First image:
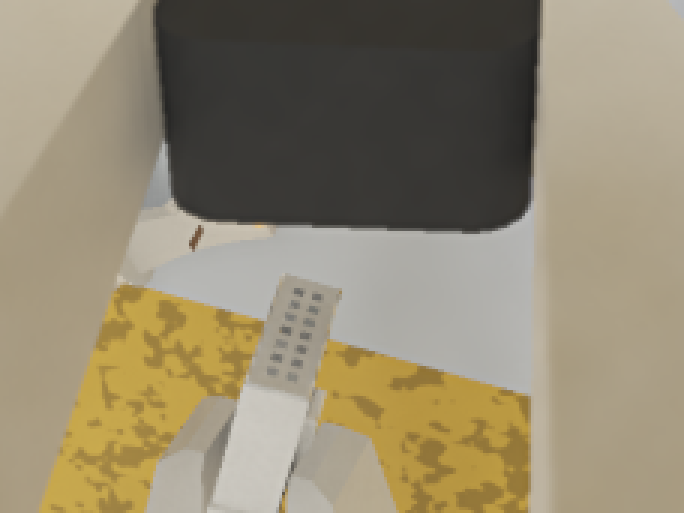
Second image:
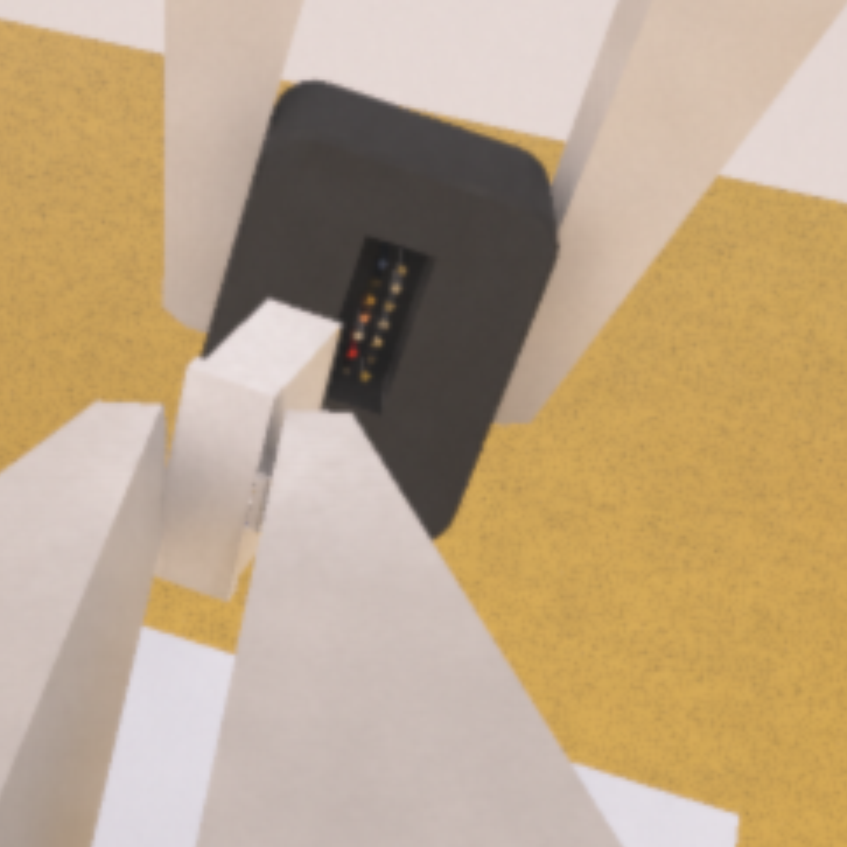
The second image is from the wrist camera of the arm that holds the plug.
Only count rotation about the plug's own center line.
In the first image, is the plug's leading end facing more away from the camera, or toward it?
Toward

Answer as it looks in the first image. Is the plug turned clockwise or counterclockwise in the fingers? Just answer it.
Counterclockwise

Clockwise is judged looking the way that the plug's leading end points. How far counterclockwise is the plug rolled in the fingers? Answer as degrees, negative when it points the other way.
-12
